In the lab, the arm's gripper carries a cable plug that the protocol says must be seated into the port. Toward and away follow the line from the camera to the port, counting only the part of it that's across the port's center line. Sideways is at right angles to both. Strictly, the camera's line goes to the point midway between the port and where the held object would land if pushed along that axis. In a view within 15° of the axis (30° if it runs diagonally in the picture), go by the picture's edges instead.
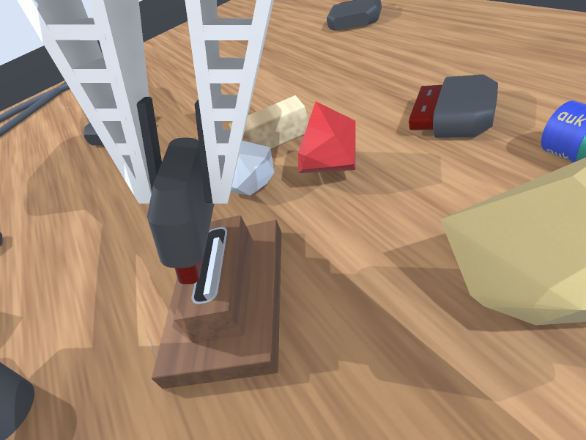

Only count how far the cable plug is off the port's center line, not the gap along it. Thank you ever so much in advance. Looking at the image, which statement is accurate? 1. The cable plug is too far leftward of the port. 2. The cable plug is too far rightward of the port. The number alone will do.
1

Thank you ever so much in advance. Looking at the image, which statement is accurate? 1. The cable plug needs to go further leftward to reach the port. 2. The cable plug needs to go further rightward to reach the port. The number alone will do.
2

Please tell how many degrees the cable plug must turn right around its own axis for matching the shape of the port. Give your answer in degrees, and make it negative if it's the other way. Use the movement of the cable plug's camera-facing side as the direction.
-1

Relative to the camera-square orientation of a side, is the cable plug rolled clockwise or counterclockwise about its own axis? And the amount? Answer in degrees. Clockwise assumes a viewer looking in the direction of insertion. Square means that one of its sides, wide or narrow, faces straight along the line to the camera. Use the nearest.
17° clockwise

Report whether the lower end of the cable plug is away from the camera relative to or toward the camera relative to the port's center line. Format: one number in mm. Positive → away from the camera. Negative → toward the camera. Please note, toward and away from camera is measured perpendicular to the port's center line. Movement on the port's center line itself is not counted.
3.8

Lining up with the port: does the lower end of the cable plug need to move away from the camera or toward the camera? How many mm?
3.8 mm toward

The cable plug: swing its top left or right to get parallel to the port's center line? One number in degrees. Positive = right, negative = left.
-14

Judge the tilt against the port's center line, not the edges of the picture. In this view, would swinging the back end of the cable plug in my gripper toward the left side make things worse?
No

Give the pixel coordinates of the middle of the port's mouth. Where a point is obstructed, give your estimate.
(210, 262)

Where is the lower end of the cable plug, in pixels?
(195, 248)

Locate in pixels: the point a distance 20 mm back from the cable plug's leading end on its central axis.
(185, 197)

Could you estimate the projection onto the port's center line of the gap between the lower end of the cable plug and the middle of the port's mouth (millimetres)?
4.9

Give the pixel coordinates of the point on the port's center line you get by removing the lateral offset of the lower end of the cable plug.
(204, 252)

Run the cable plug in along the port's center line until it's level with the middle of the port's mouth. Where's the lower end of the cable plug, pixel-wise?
(202, 258)
